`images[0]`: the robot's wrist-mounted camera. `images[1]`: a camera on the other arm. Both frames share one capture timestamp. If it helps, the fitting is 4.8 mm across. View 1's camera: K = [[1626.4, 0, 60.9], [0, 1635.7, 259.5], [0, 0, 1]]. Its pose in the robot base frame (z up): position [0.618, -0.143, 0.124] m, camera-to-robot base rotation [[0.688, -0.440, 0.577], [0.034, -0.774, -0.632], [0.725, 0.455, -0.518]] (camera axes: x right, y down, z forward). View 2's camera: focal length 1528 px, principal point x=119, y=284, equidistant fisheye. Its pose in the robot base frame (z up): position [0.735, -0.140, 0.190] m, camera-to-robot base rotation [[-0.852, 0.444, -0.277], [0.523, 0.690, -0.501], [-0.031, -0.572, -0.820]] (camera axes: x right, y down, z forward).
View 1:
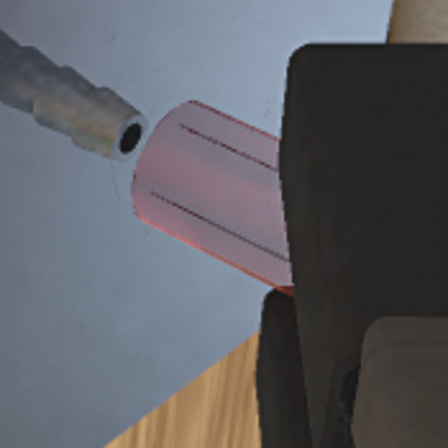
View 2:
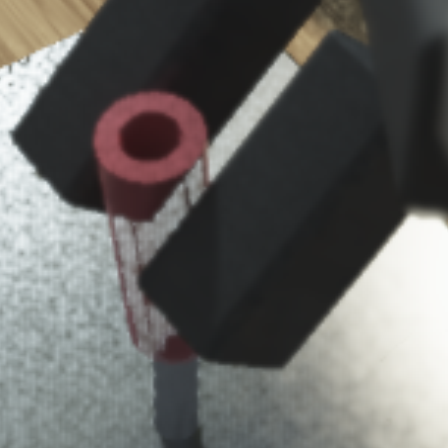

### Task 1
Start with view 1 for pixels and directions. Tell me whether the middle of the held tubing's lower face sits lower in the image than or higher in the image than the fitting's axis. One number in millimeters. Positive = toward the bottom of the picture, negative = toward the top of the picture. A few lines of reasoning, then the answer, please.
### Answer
Leading end at x=168, y=160, fitting at x=130, y=138
Gap along the axis ≈ 3.5 mm
Pushed straight on, it lands at x=130, y=139
Its miss has a component of 0.7 px toward the bottom of the picture
Scale that way ≈ 14.38 px/mm
Offset = 0.7 / 14.38 = 0.0 mm
So: 0.0

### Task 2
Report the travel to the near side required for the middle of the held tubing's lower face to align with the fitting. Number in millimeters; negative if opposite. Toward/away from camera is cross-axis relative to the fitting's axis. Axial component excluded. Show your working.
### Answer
View 1: leading end at x=168, y=160, fitting at x=130, y=138
View 2: leading end at x=175, y=324, fitting at x=176, y=344
Let g be the gap along the axis, d the offset away from view 1's camera, and s the offset downward in view 1
s ≈ 0.0 mm
In view 1 it looks 3.0 mm out along the axis: 0.85 g + 0.52 d = 3.0
In view 2 it looks -0.1 mm across the axis (right is positive): -0.99 d + 0.16 s = -0.1
Solving: g = 3.5 mm, d = 0.1 mm
So: 0.1
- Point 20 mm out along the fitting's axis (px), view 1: x=365, y=269
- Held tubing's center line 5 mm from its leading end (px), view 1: x=228, y=189
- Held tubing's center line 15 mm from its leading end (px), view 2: x=163, y=236
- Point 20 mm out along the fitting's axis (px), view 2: x=175, y=219
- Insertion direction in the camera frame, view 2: [0.03, 0.57, 0.82]
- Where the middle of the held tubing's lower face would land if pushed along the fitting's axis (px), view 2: x=175, y=344

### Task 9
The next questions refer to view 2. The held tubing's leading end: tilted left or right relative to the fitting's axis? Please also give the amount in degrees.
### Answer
Right, 4°

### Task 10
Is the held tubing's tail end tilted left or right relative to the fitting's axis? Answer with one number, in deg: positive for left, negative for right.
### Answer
4
